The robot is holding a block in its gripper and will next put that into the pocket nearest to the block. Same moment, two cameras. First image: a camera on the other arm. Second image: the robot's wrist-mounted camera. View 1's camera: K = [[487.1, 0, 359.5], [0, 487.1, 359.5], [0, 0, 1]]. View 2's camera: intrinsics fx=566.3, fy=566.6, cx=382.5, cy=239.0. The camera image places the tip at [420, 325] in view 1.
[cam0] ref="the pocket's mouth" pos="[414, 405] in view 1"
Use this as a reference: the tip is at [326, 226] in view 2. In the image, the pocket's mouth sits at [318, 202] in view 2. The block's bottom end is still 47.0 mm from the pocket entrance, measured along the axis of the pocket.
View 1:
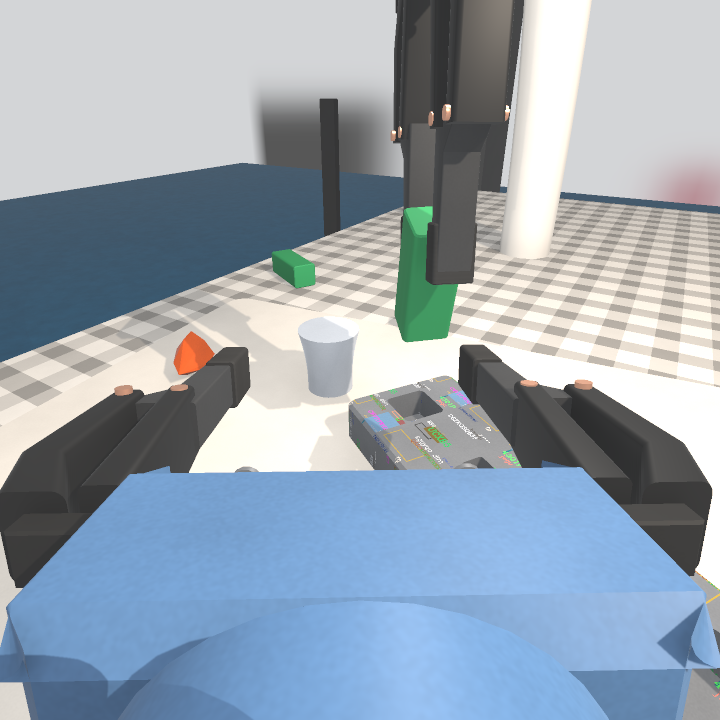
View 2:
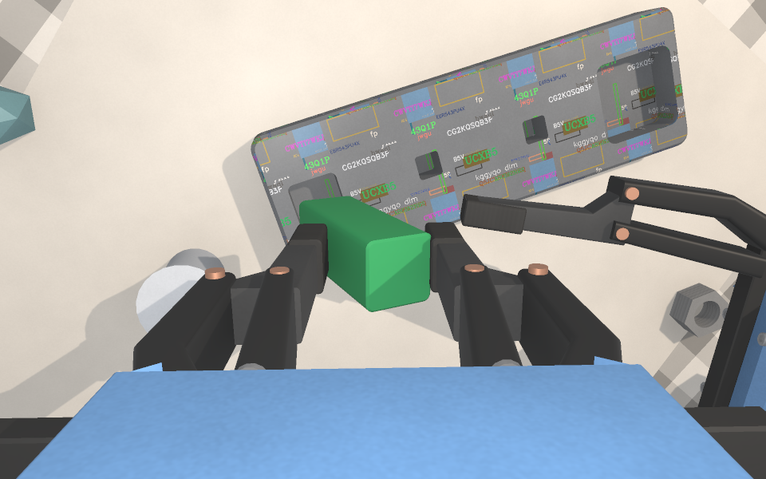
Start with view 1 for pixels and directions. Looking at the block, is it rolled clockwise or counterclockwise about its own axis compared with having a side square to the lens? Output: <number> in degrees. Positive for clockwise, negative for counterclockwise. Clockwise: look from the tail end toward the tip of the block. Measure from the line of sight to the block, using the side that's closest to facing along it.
-20
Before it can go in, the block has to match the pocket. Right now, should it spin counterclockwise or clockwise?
counterclockwise
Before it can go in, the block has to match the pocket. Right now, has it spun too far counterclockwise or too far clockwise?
clockwise
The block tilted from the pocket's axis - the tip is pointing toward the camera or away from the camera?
Away
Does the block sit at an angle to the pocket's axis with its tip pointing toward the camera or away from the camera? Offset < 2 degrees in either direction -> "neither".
Away
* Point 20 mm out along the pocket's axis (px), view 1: [416, 373]
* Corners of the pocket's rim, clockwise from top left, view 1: [385, 399], [421, 389], [445, 410], [407, 422]
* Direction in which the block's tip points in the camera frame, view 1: [-0.02, 0.69, 0.72]
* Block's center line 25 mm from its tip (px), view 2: [354, 243]
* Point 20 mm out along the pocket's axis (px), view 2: [321, 211]
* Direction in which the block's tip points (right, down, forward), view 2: [-0.46, -0.26, 0.85]
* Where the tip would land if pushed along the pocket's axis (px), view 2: [318, 202]
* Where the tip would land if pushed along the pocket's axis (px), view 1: [415, 405]
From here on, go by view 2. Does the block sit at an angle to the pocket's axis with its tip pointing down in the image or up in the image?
Up
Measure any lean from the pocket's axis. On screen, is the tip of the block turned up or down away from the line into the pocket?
up
